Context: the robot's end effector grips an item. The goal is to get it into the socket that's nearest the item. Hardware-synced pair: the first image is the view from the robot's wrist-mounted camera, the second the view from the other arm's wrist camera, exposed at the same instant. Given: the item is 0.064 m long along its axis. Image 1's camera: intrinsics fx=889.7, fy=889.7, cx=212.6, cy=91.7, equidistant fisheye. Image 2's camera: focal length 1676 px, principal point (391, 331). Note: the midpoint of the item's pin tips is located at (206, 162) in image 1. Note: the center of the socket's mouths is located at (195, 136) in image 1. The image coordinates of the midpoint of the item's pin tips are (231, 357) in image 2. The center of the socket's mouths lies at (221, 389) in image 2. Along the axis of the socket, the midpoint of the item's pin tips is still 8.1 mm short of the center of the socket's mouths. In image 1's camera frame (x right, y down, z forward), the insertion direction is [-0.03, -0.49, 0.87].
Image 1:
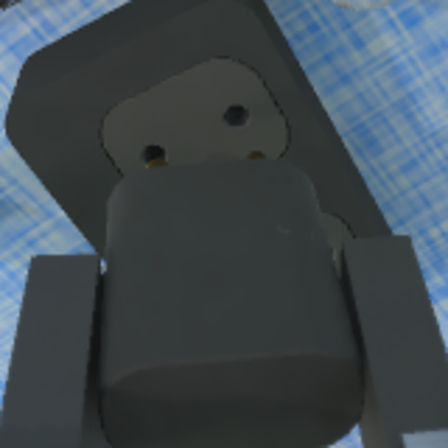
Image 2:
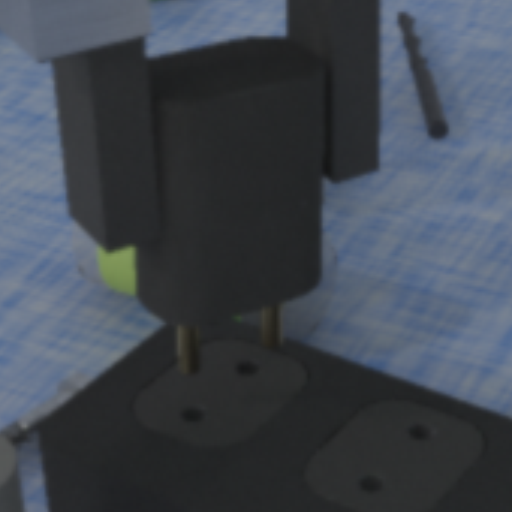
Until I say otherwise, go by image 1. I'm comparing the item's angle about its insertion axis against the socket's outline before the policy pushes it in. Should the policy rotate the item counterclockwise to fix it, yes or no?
Yes.
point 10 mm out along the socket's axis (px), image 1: (195, 164)
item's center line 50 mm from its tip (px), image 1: (226, 345)
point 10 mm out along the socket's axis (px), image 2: (219, 350)
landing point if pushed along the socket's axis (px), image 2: (233, 389)
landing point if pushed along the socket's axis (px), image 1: (206, 140)
